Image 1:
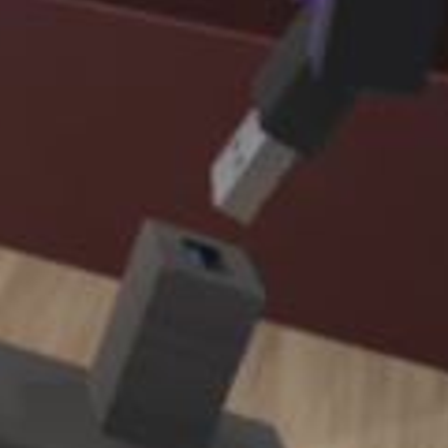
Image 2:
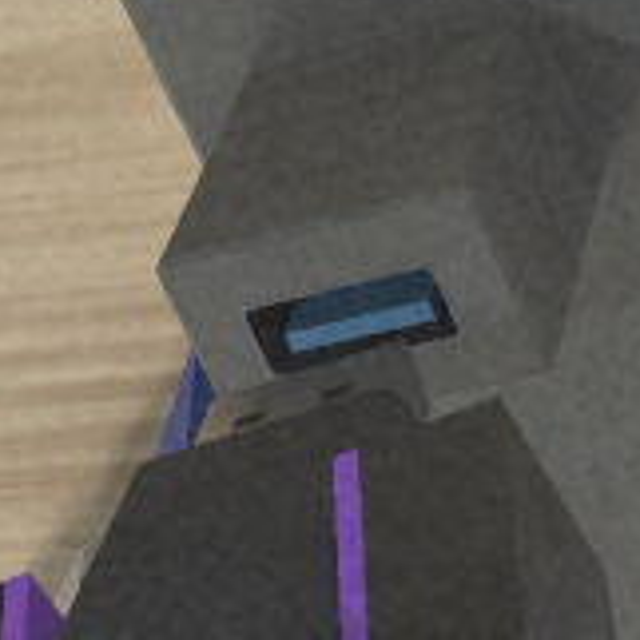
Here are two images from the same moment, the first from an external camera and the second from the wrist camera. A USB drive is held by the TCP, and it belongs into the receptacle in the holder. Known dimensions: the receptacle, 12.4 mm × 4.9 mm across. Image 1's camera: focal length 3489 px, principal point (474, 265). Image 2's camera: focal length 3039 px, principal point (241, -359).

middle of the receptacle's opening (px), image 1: (205, 256)
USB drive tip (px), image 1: (228, 197)
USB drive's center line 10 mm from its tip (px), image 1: (272, 134)
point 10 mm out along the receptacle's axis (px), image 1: (233, 182)
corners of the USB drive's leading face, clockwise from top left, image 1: (211, 169), (241, 186), (246, 226), (214, 209)
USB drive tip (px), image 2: (321, 403)
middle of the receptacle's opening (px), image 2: (351, 322)
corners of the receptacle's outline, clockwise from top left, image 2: (242, 310), (429, 265), (461, 334), (275, 376)
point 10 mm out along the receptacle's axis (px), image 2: (313, 425)
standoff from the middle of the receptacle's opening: 8.0 mm
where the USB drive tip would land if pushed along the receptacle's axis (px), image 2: (351, 321)
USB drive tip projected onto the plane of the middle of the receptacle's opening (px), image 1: (206, 256)

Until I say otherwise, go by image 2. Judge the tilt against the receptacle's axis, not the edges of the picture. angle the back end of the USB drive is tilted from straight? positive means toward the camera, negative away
+15°

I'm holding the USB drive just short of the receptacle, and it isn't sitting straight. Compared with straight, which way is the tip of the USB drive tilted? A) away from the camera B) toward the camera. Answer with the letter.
A
